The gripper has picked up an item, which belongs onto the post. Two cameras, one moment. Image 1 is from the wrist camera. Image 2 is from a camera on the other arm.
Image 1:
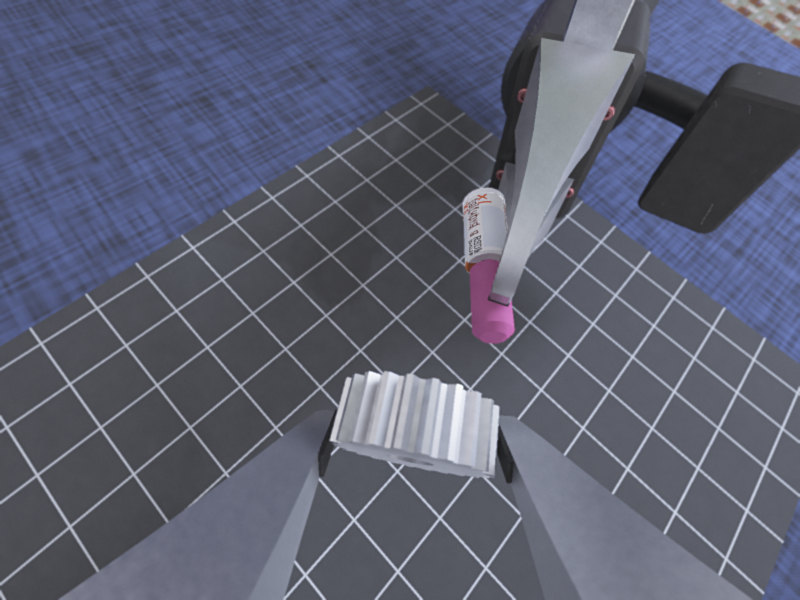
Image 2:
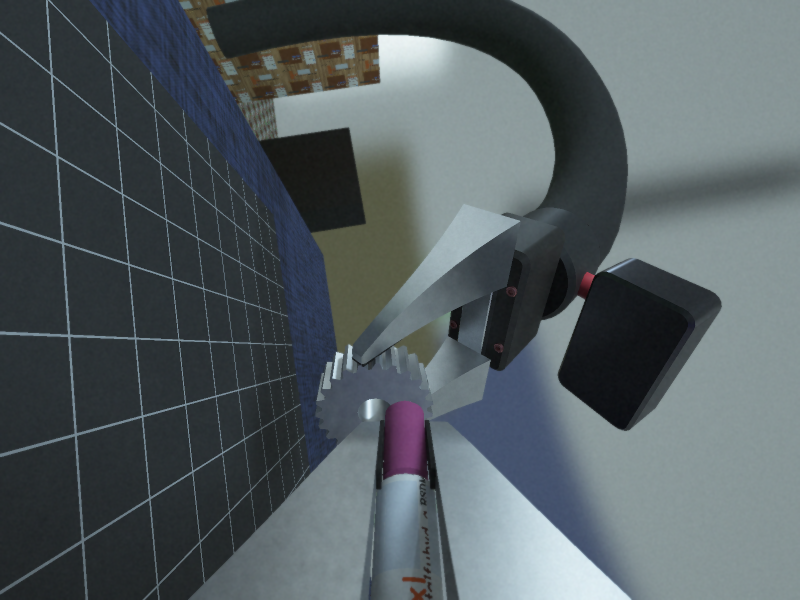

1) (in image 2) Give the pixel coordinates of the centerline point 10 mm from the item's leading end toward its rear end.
[374, 393]
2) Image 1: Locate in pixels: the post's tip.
[493, 337]
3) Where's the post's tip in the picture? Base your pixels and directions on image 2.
[404, 409]
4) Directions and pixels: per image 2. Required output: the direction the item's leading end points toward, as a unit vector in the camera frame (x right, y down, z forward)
[0.08, 0.43, -0.90]
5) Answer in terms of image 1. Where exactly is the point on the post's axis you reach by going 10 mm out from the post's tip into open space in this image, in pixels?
[496, 373]
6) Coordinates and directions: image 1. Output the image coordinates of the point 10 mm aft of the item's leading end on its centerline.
[413, 437]
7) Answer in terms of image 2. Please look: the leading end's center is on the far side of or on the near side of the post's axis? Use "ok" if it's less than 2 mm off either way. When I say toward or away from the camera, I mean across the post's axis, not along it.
Far side
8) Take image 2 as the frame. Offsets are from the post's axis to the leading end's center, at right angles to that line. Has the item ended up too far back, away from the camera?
Yes
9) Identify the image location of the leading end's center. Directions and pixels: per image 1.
[420, 398]
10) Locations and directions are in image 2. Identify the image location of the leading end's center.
[375, 412]
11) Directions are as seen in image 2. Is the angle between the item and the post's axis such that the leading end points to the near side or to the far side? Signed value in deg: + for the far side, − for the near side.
-7
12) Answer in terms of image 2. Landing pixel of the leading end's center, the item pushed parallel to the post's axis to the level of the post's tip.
[372, 448]
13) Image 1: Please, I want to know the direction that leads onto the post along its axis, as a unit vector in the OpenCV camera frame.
[0.07, -0.84, 0.54]
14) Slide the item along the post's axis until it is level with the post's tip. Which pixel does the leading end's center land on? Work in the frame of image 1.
[422, 349]
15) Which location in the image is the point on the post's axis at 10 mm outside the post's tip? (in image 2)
[404, 383]
